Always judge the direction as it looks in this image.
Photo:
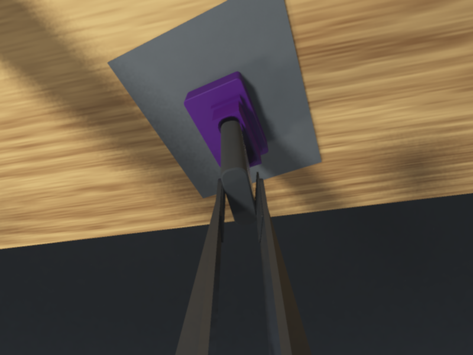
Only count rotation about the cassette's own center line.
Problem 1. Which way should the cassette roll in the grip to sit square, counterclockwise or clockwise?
clockwise
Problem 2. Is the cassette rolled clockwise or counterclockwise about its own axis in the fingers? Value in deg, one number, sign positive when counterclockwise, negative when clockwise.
12
